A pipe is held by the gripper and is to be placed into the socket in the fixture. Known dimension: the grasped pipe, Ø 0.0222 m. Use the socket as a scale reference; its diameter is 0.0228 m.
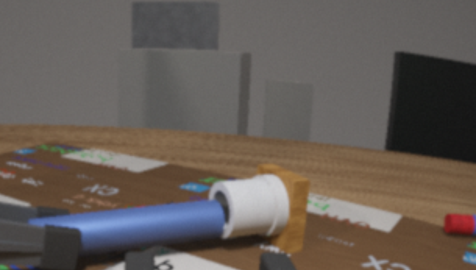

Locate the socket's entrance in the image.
x=220, y=210

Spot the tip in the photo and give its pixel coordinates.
x=215, y=218

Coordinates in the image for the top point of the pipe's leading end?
x=213, y=199

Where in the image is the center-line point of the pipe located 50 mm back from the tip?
x=133, y=228

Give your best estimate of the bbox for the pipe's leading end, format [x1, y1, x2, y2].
[207, 199, 224, 237]

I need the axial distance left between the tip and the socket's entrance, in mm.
1.6 mm

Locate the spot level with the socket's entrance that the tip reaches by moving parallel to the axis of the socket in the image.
x=218, y=218

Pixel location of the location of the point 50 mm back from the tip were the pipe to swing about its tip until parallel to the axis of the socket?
x=133, y=228

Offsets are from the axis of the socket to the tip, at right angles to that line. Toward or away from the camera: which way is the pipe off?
Away from the camera

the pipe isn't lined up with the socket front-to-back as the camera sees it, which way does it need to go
forward, toward the camera

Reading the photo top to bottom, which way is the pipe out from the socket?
Toward the bottom

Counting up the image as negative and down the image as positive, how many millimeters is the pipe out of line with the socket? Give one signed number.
+4.7 mm
